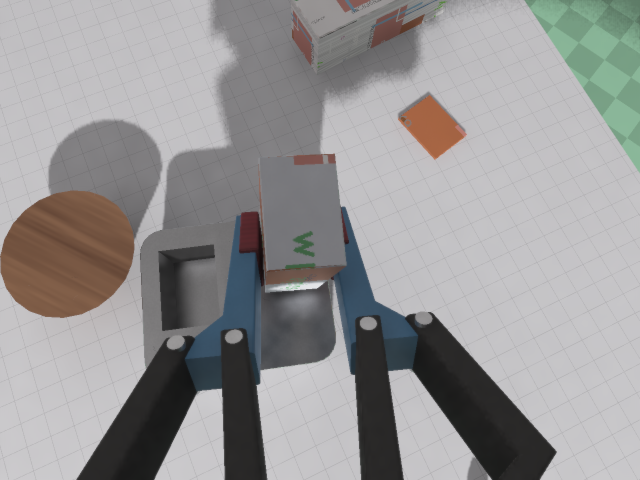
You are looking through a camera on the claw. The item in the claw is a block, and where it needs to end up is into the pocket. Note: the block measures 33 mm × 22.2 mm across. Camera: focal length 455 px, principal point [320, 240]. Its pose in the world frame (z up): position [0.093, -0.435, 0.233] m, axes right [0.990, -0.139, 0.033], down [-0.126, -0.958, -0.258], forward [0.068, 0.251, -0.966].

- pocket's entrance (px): [188, 286]
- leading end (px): [288, 252]
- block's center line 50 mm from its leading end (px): [296, 227]
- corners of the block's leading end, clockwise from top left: [259, 217], [310, 214], [316, 288], [265, 292]
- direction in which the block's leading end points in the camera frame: [-0.12, 0.19, 0.97]
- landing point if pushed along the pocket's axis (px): [288, 257]
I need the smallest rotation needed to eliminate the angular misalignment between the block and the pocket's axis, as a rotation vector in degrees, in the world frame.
[-5, -5, 0]
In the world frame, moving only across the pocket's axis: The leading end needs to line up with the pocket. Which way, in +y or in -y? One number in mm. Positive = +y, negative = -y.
-7
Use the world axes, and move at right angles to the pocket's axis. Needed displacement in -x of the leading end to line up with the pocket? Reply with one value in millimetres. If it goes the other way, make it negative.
46
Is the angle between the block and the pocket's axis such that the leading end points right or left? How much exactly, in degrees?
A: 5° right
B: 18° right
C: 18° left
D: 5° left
D
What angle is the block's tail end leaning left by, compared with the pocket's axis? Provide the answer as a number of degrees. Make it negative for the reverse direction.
-5
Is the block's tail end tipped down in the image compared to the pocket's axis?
yes
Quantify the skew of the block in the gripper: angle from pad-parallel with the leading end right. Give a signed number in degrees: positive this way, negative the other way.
-5
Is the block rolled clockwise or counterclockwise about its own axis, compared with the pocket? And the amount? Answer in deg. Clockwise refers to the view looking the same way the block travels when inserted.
clockwise, 2°
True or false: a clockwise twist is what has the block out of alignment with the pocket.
True
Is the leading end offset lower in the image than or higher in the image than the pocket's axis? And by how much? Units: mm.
higher, 13 mm
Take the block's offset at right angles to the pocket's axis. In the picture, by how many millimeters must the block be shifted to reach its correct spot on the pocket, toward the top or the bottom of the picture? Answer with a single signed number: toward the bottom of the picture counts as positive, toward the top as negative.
+13 mm
